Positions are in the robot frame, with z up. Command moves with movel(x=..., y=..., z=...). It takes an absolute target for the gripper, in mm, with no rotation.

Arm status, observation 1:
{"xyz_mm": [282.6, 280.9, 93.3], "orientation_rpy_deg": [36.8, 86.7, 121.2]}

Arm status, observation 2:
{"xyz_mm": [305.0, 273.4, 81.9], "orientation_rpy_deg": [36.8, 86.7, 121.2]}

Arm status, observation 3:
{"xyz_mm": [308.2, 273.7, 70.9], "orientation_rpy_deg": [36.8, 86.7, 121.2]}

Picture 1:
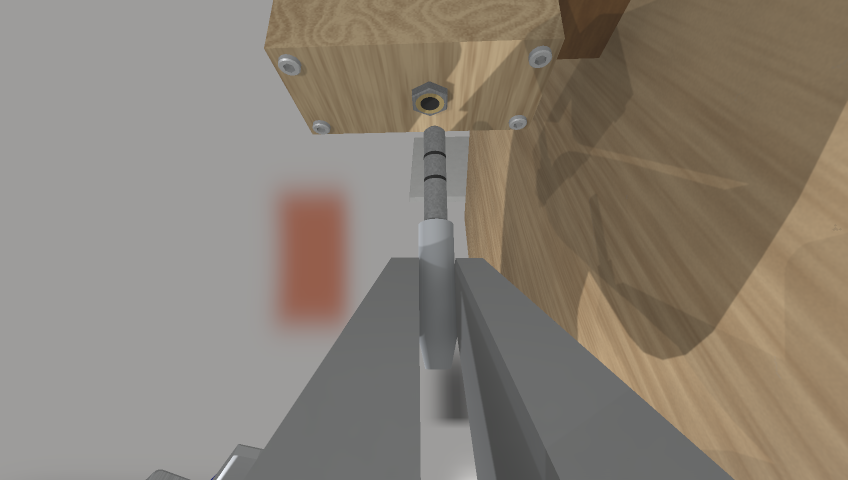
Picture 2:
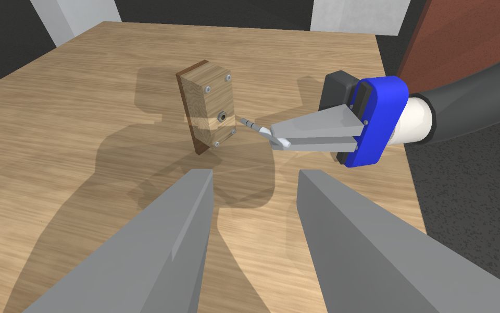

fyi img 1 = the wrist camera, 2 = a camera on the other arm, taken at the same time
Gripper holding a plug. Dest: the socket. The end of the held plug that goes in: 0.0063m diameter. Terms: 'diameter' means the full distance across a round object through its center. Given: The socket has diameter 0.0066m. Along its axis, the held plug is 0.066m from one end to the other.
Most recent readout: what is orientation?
[36.8, 86.7, 121.2]

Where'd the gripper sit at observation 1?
[282.6, 280.9, 93.3]

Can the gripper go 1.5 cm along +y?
movel(x=308.2, y=288.7, z=70.9)
